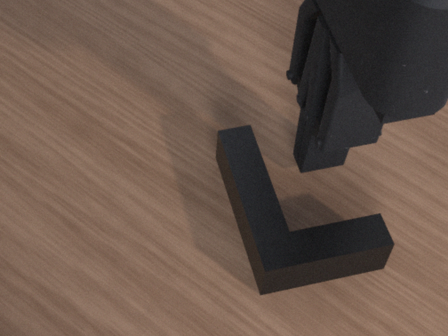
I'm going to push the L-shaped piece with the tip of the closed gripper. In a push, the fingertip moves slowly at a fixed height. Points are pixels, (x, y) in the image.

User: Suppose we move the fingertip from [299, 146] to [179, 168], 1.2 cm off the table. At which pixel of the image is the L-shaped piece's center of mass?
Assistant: [283, 221]

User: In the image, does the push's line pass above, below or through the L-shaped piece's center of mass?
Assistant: Above it

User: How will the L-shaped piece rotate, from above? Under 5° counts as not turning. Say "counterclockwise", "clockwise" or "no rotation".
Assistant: counterclockwise
